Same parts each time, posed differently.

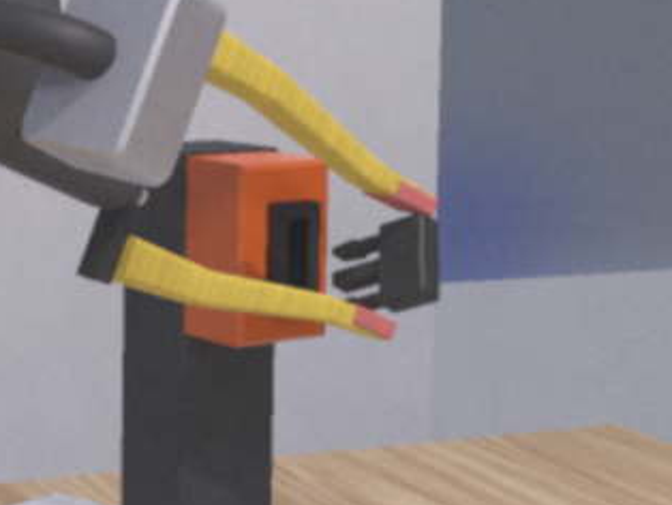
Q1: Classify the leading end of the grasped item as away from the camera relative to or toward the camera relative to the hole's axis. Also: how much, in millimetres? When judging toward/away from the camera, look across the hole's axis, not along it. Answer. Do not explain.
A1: away, 6.0 mm
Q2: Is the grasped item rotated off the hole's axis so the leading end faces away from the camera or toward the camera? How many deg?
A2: toward, 11°

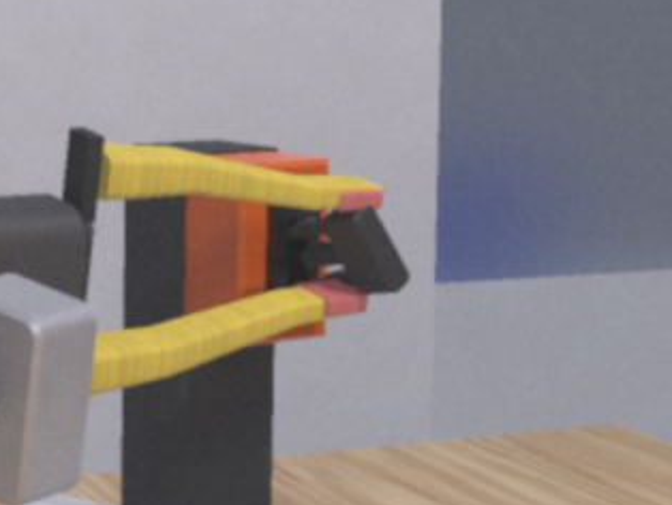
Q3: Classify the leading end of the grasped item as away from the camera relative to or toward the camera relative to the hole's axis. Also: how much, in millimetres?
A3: away, 2.5 mm

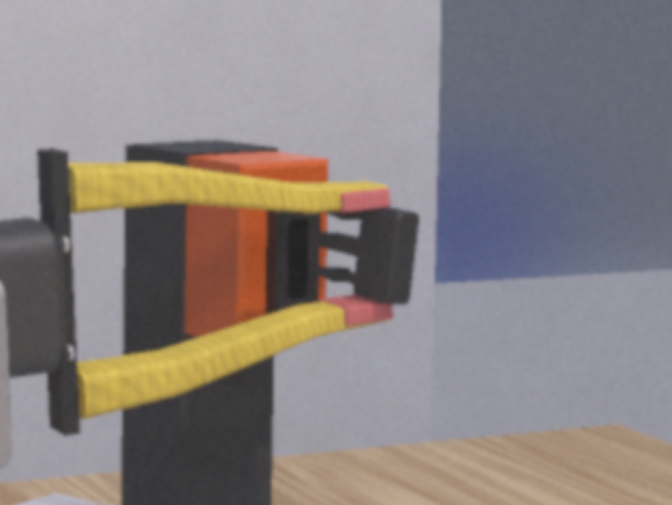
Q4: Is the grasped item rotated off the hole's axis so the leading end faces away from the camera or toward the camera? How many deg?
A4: toward, 1°

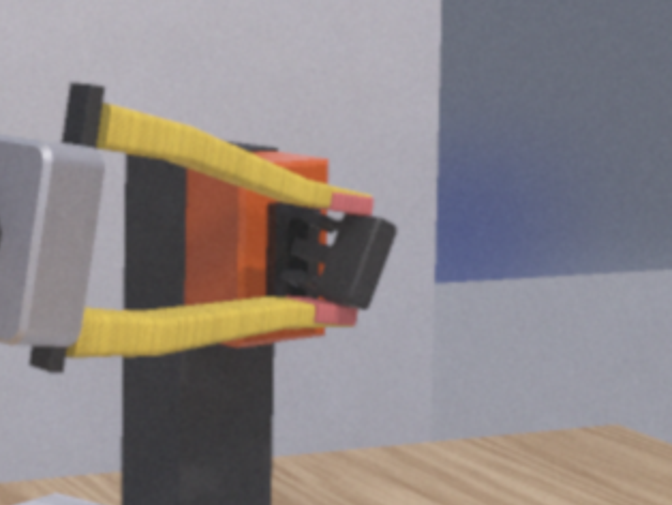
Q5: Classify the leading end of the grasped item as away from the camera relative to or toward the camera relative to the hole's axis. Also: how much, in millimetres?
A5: toward, 0.7 mm
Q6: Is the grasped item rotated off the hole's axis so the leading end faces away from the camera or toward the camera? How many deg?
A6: 0°
